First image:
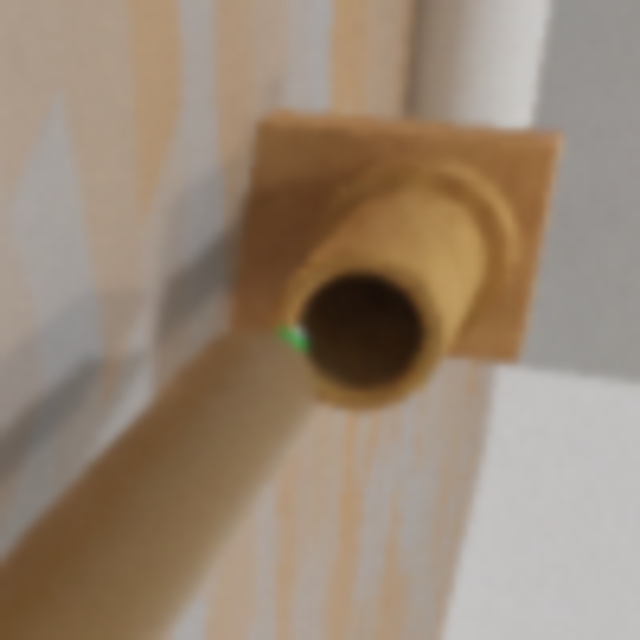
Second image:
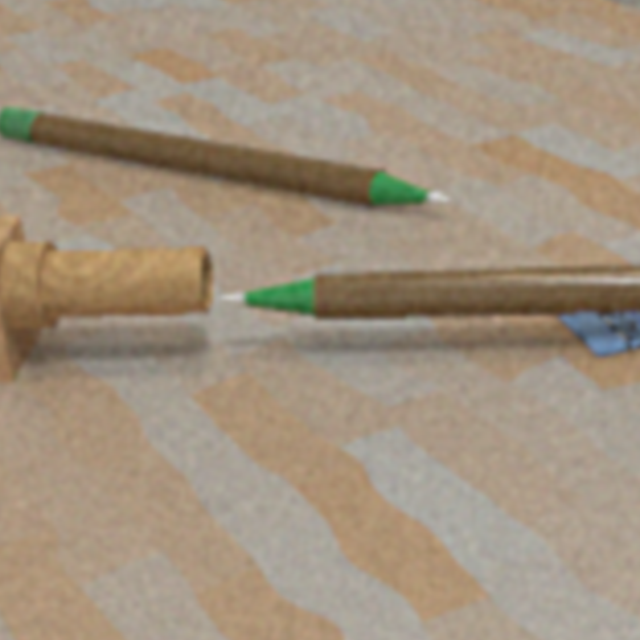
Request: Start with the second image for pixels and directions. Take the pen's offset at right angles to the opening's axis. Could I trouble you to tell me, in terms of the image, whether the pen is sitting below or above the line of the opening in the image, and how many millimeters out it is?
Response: Below, 3.8 mm
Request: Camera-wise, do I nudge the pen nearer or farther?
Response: nearer
